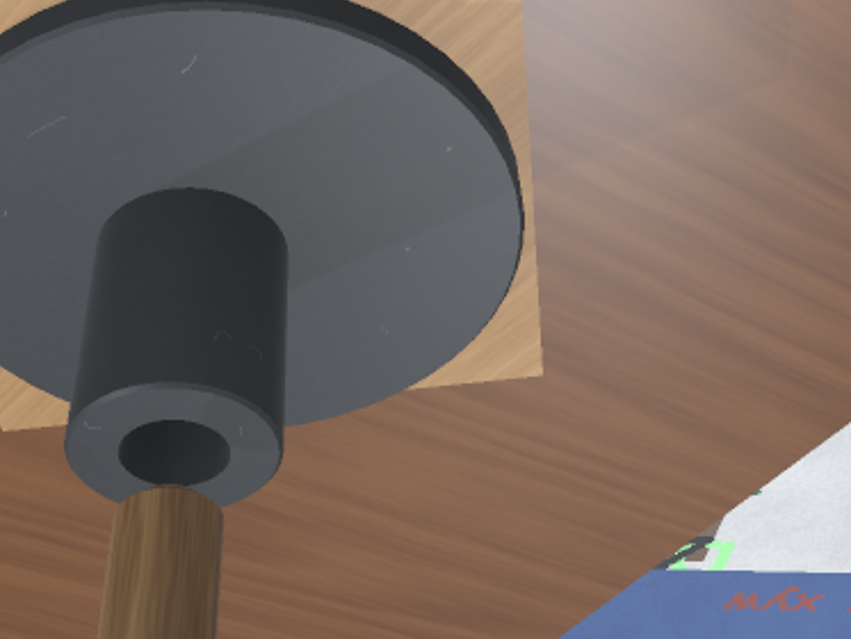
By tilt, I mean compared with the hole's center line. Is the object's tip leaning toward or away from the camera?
It's leaning away from the camera.
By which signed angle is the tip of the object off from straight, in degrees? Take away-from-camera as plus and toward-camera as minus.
+2°
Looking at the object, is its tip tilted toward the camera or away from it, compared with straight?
away
